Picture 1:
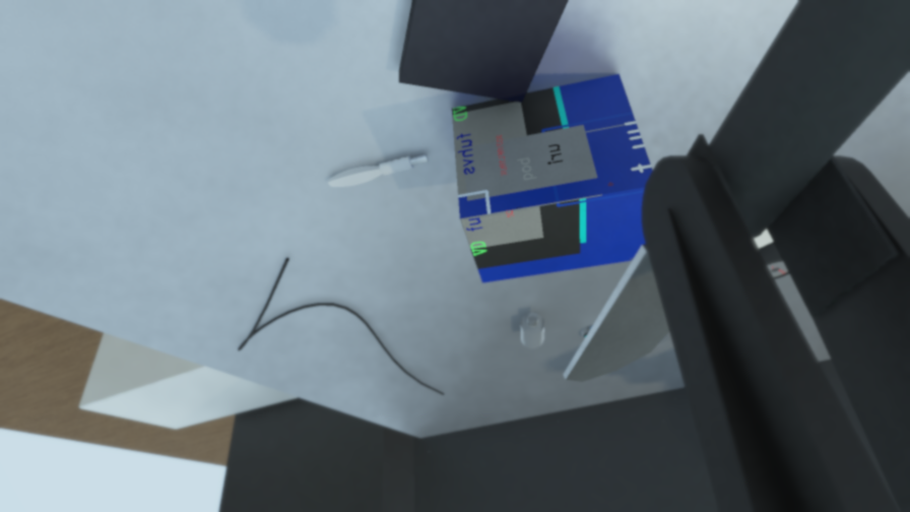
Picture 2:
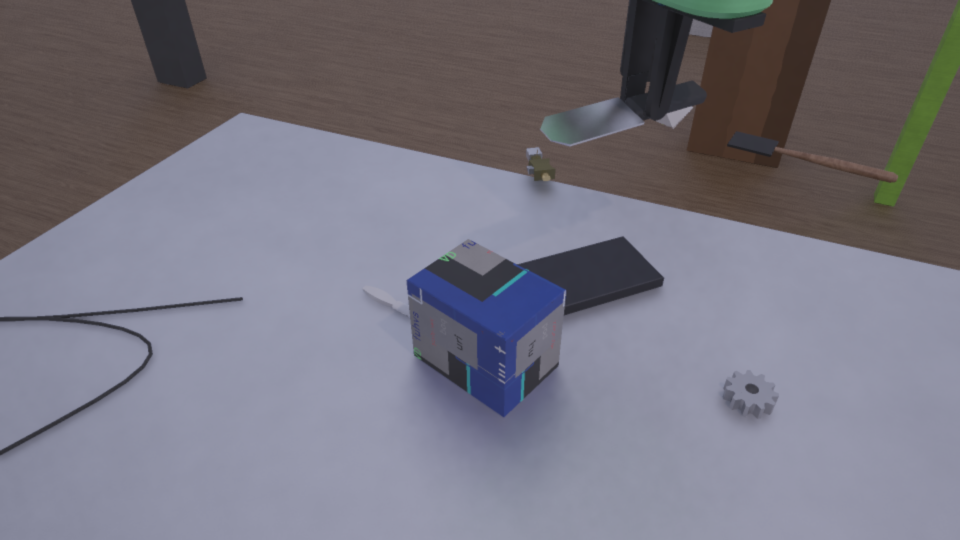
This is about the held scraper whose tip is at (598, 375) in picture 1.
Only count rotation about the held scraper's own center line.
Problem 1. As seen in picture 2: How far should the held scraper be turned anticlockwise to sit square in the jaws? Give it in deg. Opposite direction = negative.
16
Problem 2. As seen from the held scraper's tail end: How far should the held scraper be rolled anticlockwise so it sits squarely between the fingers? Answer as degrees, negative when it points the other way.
-16
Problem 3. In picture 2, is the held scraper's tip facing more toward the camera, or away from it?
Toward
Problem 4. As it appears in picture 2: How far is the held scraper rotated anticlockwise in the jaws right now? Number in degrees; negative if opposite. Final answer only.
-16
